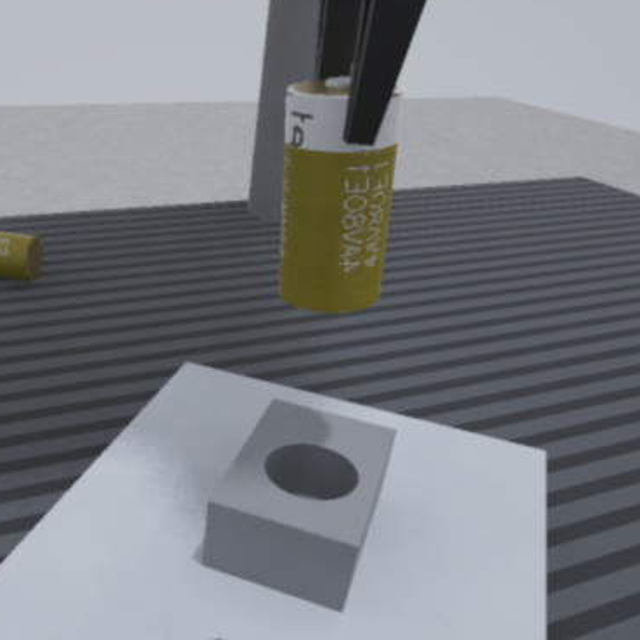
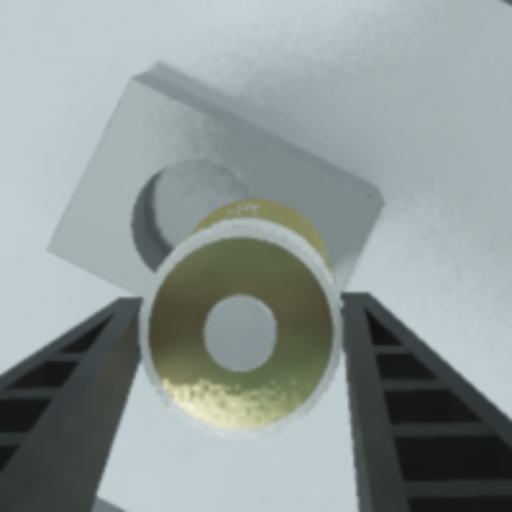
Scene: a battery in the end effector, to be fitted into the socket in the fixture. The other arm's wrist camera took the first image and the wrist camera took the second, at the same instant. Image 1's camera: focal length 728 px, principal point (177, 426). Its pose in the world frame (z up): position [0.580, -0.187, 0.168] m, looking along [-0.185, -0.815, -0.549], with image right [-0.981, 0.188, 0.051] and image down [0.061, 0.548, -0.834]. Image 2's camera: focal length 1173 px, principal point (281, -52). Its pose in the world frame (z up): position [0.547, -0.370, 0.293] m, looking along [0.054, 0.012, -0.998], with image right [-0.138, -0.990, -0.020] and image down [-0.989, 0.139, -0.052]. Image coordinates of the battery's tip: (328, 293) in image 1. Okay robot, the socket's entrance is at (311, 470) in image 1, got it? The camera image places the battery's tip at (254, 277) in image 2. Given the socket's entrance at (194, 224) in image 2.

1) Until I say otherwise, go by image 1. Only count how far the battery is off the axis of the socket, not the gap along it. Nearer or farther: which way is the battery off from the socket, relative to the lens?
Farther
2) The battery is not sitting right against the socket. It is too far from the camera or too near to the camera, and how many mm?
Too far from the camera, by 14 mm.
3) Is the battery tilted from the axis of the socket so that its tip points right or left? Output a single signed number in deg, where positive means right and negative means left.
5
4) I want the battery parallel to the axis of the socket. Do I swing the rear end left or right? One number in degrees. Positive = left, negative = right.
-5
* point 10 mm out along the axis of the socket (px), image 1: (316, 441)
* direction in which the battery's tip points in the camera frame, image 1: [0.04, 0.84, 0.55]
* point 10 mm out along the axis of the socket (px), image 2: (189, 233)
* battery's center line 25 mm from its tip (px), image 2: (248, 300)
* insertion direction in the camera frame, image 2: [0.02, 0.05, 1.00]
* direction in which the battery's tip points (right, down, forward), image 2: [0.01, 0.14, 0.99]
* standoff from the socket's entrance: 47 mm
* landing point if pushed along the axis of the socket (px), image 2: (264, 225)
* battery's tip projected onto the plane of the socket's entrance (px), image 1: (302, 441)
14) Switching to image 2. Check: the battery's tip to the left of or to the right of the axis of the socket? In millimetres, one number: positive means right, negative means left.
15
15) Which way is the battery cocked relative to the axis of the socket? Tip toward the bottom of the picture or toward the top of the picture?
down
